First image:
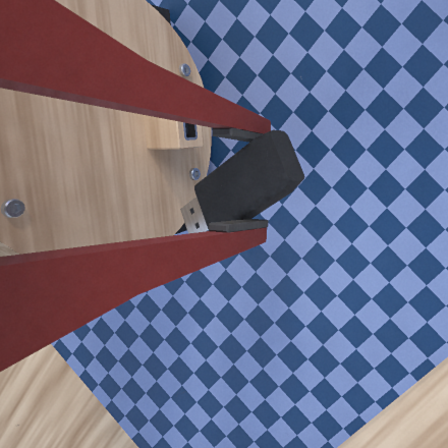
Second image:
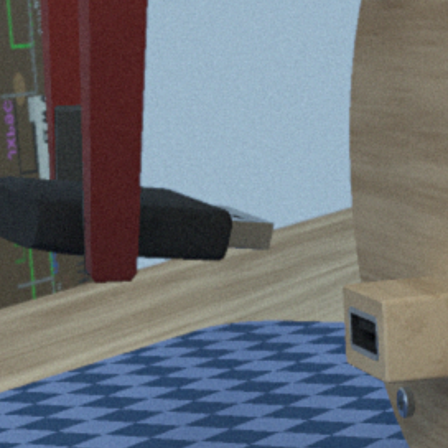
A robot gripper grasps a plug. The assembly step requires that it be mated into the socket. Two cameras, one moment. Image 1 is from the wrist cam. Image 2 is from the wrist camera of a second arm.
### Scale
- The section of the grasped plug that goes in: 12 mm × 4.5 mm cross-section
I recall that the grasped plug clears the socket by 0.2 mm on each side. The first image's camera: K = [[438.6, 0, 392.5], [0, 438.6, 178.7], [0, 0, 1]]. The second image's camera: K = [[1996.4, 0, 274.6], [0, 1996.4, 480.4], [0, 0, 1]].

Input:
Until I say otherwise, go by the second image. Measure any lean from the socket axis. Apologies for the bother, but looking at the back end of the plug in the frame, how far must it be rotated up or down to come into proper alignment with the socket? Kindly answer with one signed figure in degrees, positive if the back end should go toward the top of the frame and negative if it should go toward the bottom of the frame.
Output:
-5°
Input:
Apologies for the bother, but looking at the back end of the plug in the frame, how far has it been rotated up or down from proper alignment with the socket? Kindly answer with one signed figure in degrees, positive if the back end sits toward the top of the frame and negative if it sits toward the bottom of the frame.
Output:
+5°
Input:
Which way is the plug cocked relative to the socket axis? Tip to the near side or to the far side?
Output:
far side
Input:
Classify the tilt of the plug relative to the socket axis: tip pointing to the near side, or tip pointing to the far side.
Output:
far side
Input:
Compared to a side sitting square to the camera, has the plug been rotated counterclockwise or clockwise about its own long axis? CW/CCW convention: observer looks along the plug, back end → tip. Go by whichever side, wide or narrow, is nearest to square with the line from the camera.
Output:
clockwise
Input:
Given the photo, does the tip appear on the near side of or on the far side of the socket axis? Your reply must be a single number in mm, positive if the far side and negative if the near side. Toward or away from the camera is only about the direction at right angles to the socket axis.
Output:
33
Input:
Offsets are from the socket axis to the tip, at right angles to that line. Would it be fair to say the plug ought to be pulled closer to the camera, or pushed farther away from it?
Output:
pulled
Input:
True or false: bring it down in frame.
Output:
True
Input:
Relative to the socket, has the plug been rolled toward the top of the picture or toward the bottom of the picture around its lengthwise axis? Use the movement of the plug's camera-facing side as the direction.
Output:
down
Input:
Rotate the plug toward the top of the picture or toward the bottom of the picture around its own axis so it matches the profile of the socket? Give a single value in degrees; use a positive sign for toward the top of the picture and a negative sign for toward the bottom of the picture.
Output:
10
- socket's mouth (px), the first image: (189, 120)
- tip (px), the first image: (191, 224)
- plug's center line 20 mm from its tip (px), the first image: (226, 199)
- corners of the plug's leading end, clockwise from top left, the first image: (179, 208), (191, 207), (202, 239), (190, 241)
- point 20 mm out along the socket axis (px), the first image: (237, 118)
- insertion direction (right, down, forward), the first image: [-0.96, -0.01, 0.27]
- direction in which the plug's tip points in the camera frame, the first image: [-0.77, 0.45, 0.46]
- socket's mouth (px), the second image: (363, 333)
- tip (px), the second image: (248, 227)
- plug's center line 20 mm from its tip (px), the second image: (156, 222)
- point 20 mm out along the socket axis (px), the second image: (234, 346)
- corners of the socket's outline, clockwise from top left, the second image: (350, 311), (375, 322), (377, 355), (352, 343)
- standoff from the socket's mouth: 8 mm
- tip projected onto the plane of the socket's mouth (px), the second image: (294, 223)
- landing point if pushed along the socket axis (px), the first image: (171, 223)
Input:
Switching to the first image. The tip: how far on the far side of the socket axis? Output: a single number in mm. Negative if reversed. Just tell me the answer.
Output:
-9
